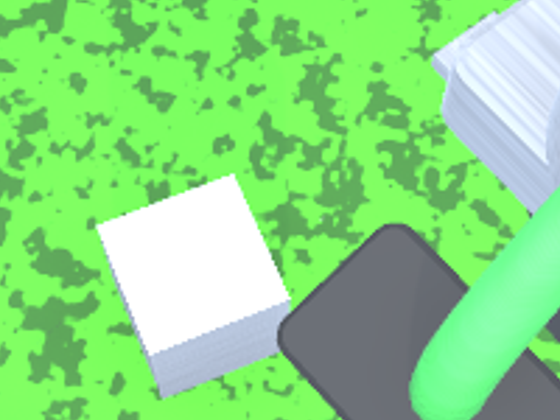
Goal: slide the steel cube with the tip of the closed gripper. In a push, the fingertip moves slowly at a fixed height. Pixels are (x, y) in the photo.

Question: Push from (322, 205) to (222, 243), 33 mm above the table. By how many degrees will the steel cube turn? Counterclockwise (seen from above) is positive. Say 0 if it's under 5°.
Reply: 17
